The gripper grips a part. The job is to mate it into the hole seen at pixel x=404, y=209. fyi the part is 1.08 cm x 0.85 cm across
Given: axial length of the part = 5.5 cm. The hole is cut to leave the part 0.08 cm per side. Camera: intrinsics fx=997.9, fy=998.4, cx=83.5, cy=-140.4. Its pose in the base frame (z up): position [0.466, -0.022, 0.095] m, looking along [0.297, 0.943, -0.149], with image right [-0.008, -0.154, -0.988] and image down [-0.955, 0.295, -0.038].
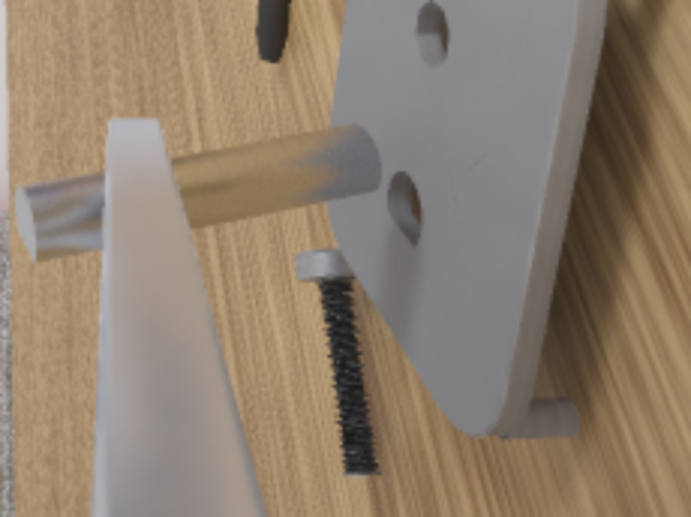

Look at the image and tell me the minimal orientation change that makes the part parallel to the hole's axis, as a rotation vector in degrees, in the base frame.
[-7, 9, 0]
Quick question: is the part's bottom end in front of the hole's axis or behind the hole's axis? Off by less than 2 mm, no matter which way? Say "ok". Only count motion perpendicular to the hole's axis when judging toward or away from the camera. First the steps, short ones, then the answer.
Tip at [361, 158], hole at [404, 209]
Gap along the axis ≈ 11.0 mm
Pushed straight in, it lands at [426, 158]
Its miss has a component of 27.4 px toward the viewer
Scale that way ≈ 2.86 px/mm
Offset = 27.4 / 2.86 = 9.6 mm
So: In front
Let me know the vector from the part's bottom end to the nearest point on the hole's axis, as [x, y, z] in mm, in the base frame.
[-8.1, 9.5, 0.0]
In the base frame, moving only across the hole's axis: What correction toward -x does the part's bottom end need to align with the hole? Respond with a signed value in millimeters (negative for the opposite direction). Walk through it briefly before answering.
Move toward the bottom of the picture ≈ 7.9 mm, along [-1.00, -0.02, 0.00]
Move away from the viewer ≈ 9.6 mm, along [-0.02, 1.00, 0.00]
x: 7.9 × -1.0 + 9.6 × -0.02 = -8.1 mm
So: 8.1
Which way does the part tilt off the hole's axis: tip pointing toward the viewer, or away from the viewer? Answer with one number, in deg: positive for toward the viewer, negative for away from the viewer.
-7
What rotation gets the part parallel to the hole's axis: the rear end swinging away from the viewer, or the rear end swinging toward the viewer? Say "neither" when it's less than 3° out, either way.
Away
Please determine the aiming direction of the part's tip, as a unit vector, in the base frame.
[0.16, 0.13, -0.98]
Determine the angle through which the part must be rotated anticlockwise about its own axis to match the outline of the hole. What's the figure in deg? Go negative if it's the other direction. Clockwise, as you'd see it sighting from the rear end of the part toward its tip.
0
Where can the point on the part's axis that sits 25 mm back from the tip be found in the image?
[218, 187]
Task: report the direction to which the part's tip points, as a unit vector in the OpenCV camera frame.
[0.95, -0.08, 0.32]
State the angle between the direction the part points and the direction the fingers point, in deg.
71
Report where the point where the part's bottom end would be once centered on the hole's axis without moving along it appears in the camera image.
[341, 210]
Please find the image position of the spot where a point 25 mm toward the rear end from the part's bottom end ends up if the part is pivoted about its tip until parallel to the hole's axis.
[207, 159]
